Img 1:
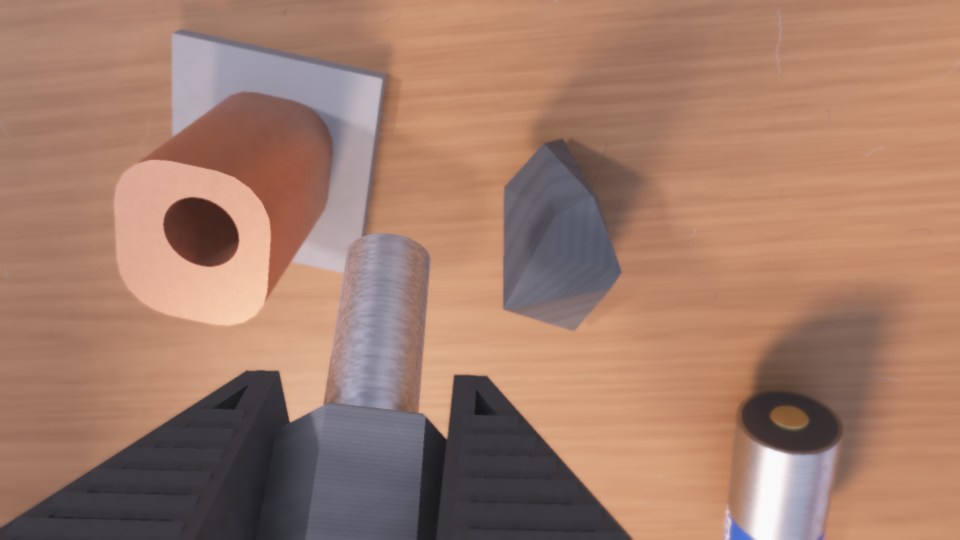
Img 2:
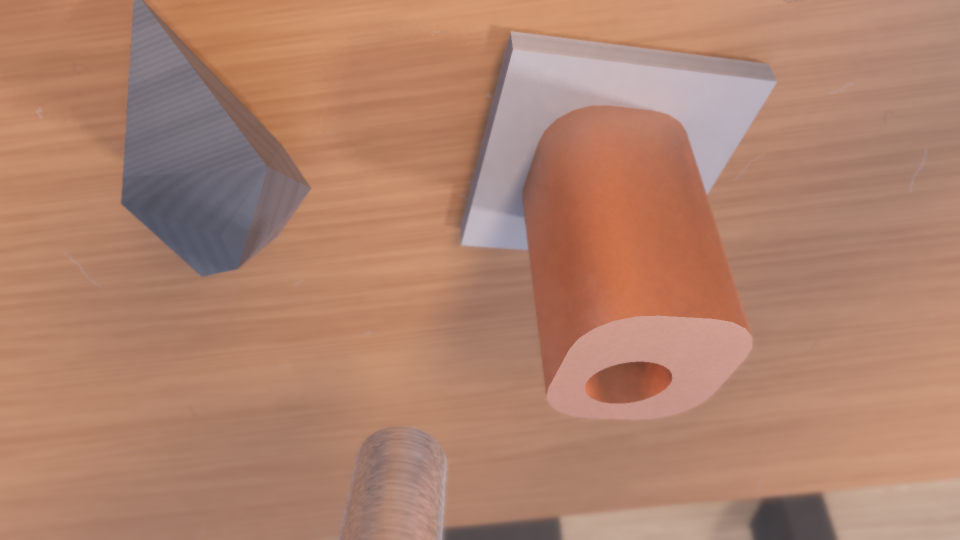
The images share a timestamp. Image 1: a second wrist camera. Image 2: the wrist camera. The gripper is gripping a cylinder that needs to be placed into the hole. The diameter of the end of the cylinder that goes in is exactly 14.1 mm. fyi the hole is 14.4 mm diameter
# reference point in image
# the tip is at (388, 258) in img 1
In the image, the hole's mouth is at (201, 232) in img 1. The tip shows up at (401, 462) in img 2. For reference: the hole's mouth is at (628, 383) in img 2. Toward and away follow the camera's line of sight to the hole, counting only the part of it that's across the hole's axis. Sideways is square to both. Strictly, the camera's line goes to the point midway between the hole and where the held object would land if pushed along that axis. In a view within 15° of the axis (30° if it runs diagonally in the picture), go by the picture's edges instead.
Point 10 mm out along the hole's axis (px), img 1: (177, 257)
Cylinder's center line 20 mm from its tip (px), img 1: (376, 364)
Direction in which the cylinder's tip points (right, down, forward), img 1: [0.03, -0.83, 0.56]
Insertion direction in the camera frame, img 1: [0.08, -0.48, 0.88]
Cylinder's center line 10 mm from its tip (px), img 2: (395, 508)
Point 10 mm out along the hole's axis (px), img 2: (639, 440)
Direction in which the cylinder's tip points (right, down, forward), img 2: [0.00, -0.44, 0.90]
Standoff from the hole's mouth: 10.7 mm
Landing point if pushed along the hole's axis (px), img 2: (402, 401)
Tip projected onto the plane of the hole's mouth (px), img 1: (399, 231)

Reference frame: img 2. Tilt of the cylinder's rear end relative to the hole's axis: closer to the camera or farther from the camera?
Closer

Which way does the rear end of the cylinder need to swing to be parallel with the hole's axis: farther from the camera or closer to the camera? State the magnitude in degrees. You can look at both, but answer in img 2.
27° farther

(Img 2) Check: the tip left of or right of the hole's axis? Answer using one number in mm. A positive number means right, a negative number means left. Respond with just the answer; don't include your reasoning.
-37.5

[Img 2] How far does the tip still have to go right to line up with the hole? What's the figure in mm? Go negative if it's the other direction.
37.5
